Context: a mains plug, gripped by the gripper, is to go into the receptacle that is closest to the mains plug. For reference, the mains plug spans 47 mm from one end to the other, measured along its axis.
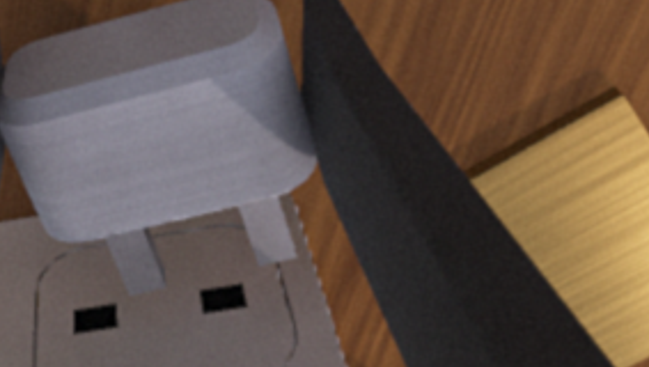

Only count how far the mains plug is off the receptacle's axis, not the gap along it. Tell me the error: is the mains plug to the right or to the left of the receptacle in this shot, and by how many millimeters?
To the right, 10 millimeters

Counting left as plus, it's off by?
-10 mm

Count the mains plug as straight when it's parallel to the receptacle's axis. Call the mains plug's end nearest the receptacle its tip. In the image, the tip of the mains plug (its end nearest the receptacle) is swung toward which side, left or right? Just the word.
right

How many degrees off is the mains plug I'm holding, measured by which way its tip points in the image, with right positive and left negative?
8°

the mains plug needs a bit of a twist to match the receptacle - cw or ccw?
ccw

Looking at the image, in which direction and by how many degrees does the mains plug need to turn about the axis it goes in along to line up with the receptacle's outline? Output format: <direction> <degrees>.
counterclockwise 3

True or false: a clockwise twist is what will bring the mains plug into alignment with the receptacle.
False

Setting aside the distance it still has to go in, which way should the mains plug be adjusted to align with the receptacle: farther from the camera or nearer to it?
Farther

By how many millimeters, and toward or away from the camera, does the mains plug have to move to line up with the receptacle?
1 mm away from the camera.

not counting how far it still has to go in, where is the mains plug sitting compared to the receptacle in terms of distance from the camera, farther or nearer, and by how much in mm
nearer, 1 mm
